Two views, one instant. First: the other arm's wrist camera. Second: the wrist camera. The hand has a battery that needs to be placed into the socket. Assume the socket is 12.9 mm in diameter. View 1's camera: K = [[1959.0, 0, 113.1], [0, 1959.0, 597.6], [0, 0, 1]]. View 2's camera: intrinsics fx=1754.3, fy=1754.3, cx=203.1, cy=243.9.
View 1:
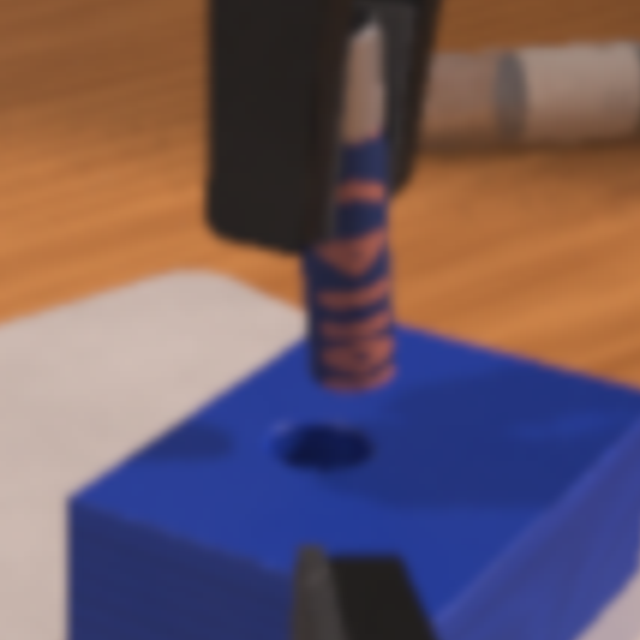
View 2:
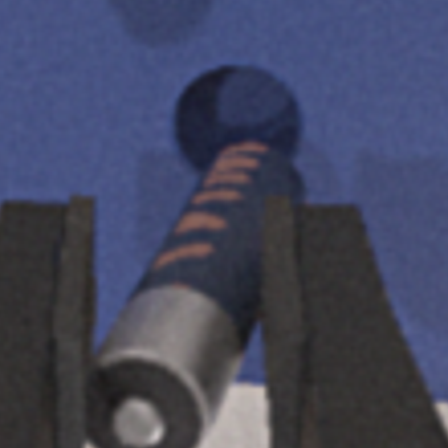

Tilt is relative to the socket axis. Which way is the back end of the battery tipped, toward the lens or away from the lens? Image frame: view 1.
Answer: Toward the lens
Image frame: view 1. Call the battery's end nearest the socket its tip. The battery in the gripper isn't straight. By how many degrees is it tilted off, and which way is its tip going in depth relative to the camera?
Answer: 8°, tip away from the camera
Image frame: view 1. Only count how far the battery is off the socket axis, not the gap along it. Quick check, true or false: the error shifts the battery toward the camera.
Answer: False
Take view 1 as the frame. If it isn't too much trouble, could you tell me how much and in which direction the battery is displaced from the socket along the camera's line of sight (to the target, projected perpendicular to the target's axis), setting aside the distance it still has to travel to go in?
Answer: 1 mm away from the camera
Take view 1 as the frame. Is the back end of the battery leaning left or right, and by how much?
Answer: Left, 7°
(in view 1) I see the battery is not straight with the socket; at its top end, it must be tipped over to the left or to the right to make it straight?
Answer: It must be tipped to the right.
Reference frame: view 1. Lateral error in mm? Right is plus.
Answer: 3 mm
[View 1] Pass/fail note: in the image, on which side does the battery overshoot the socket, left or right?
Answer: Right
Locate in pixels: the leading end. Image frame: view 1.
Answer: (352, 369)
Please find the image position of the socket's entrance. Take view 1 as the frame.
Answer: (319, 444)
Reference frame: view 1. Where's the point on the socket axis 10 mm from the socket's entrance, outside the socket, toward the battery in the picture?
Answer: (323, 370)
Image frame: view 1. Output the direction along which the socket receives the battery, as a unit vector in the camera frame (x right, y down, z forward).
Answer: [0.00, 0.85, 0.53]
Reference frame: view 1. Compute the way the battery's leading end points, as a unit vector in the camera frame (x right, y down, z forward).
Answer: [0.14, 0.77, 0.63]
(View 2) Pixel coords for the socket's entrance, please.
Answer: (236, 126)
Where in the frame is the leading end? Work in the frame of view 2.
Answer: (254, 195)
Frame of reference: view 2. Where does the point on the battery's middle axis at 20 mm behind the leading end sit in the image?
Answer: (209, 281)
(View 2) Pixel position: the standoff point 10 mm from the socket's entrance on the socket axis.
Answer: (233, 167)
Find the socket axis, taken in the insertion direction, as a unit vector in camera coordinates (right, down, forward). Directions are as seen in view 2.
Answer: [0.04, -0.46, 0.89]
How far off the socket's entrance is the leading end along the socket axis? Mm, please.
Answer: 10 mm
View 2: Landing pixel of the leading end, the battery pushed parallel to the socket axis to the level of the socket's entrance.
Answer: (256, 152)
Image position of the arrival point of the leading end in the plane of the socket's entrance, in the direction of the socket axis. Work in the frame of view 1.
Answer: (347, 443)
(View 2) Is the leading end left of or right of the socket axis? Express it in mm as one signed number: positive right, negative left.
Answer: 2
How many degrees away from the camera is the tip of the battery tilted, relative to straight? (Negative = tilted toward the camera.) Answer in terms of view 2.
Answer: 3°
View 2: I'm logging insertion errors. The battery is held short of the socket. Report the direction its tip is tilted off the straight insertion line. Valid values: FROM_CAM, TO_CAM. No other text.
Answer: FROM_CAM
